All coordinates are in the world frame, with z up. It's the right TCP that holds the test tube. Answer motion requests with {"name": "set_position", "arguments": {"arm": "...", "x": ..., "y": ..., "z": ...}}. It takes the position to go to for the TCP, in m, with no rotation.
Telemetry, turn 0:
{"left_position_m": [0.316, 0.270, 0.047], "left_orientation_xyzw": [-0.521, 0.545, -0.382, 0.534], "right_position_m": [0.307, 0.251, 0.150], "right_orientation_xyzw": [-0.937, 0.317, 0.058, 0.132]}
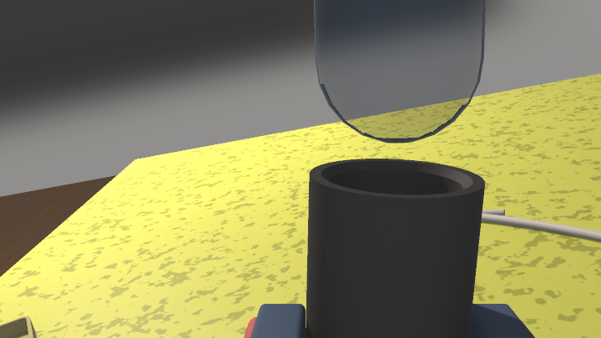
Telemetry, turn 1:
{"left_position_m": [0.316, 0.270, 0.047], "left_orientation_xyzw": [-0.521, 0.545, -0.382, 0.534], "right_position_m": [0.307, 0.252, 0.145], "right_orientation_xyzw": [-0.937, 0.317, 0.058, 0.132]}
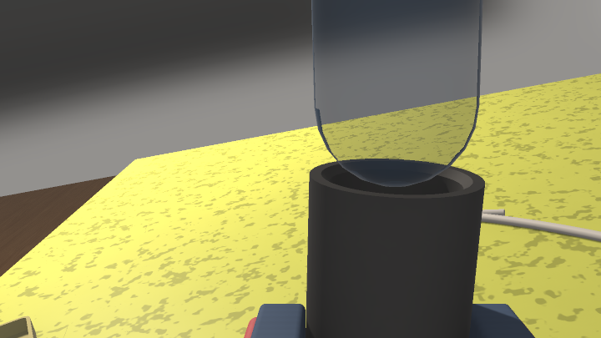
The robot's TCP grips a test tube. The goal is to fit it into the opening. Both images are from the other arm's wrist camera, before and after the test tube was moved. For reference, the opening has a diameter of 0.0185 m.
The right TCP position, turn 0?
[0.307, 0.251, 0.150]
